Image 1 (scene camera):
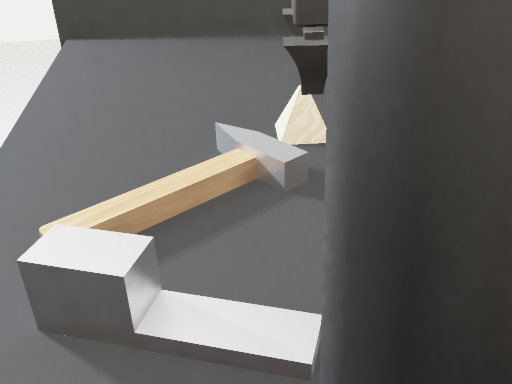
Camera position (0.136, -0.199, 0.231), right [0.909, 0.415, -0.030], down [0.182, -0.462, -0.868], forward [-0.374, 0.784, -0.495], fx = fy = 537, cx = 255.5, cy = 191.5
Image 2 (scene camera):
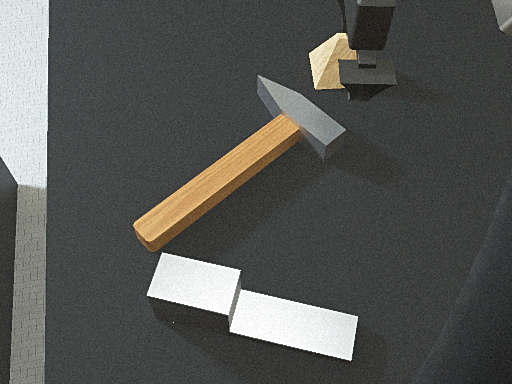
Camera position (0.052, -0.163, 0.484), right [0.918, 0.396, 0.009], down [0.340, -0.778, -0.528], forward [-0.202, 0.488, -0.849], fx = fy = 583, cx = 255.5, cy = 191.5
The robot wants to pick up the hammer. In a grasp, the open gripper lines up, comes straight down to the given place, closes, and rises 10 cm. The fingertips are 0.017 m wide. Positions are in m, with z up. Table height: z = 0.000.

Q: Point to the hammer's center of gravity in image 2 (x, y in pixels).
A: (294, 126)
